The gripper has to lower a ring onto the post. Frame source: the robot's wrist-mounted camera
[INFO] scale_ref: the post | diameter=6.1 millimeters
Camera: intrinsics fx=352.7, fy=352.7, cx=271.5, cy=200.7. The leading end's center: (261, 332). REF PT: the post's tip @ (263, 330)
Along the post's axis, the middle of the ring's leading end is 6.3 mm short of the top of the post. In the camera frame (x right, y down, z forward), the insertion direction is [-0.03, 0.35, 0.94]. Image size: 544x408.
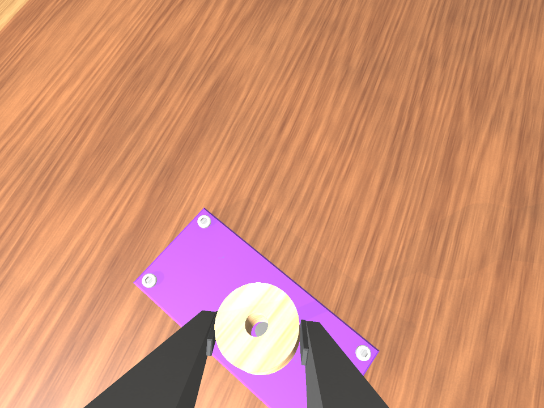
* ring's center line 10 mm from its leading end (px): (258, 327)
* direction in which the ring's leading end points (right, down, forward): [0.09, 0.50, 0.86]
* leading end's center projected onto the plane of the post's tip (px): (261, 332)
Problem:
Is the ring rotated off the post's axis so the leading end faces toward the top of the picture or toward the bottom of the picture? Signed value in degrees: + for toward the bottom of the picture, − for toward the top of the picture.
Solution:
+9.6
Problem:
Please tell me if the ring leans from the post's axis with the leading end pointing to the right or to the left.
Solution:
right
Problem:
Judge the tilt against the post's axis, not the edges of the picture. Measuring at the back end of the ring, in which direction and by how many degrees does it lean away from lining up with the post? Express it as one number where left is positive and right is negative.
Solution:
+7.0°
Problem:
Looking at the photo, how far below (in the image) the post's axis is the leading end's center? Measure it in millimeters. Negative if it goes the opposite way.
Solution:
+1
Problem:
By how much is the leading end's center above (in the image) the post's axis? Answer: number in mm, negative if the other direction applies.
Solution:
-1
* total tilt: 11.9°
